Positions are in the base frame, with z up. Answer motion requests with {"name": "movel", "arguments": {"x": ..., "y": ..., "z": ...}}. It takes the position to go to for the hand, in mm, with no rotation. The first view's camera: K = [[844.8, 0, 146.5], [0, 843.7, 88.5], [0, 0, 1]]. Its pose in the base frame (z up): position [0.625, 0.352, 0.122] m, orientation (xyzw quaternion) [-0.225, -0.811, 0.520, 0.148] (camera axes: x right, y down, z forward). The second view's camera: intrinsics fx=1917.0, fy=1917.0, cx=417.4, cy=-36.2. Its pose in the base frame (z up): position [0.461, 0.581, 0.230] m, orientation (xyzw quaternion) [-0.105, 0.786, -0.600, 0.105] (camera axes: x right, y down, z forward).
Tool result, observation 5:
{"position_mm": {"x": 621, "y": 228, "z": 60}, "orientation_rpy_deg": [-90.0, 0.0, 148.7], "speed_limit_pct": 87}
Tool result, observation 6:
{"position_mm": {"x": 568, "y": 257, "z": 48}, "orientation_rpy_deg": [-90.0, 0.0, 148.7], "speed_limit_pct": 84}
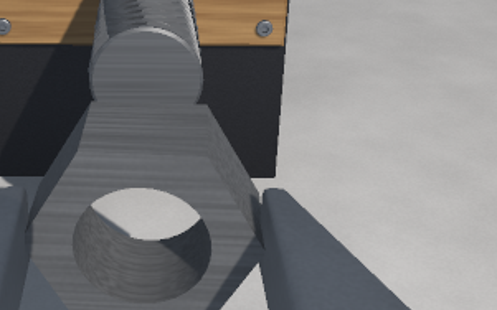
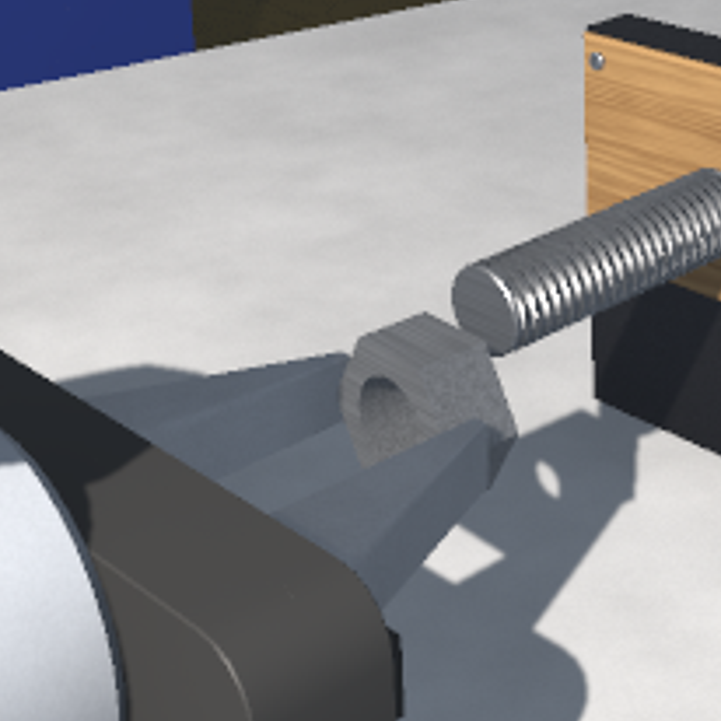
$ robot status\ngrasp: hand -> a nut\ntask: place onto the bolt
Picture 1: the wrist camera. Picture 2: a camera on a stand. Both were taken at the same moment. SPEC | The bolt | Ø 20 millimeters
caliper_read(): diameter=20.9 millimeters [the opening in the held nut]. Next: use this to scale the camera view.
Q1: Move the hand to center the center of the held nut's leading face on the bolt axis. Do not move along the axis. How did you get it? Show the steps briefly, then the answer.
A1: Now at {"x": 568, "y": 257, "z": 48}
Move by {"x": 0, "y": 0, "z": 16}
x: 568 + 0 = 568
y: 257 + 0 = 257
z: 48 + 16 = 64
Final answer: {"name": "movel", "arguments": {"x": 568, "y": 257, "z": 64}}

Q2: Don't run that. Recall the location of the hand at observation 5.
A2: {"x": 621, "y": 228, "z": 60}
